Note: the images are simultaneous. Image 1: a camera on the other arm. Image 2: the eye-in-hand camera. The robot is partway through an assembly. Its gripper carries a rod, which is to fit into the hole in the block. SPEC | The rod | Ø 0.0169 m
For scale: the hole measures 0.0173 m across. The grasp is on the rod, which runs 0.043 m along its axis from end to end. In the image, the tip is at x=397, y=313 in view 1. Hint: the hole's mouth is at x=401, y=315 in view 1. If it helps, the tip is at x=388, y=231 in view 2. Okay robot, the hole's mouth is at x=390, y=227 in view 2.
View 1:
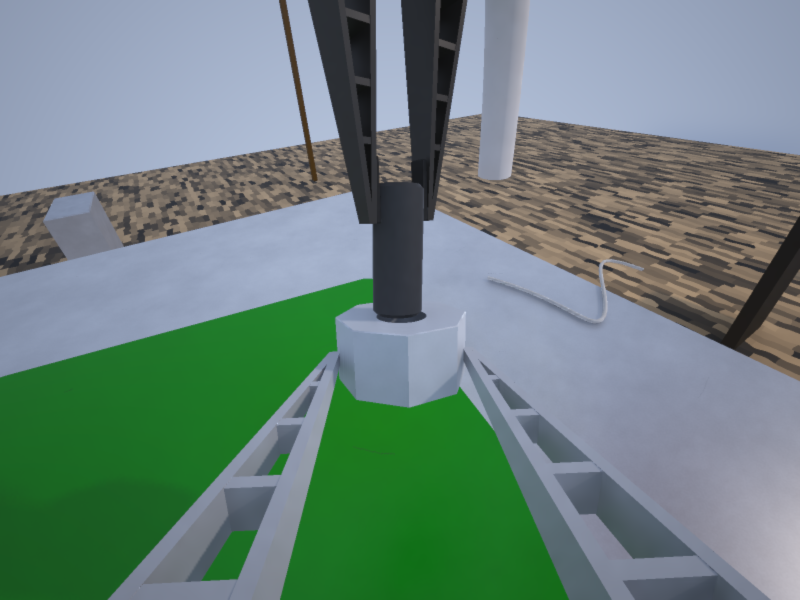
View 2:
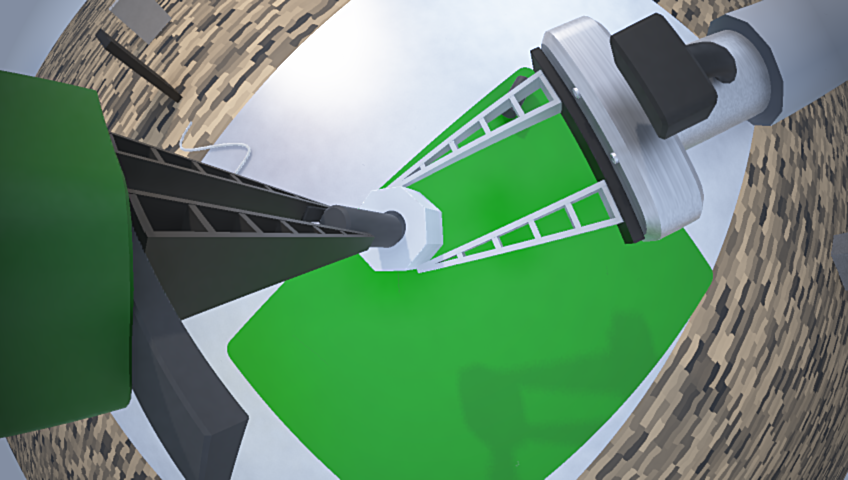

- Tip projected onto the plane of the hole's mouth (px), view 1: x=397, y=314

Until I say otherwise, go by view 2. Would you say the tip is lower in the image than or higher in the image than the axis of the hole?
Lower

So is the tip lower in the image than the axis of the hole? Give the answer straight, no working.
Yes
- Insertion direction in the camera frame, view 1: [0.02, 0.97, 0.23]
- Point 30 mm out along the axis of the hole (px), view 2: x=356, y=224
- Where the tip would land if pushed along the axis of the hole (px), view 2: x=389, y=231

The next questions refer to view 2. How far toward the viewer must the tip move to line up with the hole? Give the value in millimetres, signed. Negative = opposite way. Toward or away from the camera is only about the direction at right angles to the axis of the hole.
1
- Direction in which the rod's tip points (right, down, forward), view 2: [0.43, 0.02, 0.90]
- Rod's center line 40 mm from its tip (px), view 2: x=337, y=225
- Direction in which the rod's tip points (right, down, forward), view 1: [-0.01, 0.98, 0.20]
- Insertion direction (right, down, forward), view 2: [0.40, 0.00, 0.92]
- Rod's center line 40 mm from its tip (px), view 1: x=398, y=193

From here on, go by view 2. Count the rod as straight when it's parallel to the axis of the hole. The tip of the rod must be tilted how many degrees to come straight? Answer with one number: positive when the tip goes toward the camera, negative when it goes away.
-2.3°

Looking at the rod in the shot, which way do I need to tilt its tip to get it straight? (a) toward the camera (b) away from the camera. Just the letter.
b

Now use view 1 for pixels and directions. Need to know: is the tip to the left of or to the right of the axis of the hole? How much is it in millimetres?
Left, 1 mm

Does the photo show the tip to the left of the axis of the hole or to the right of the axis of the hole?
Left
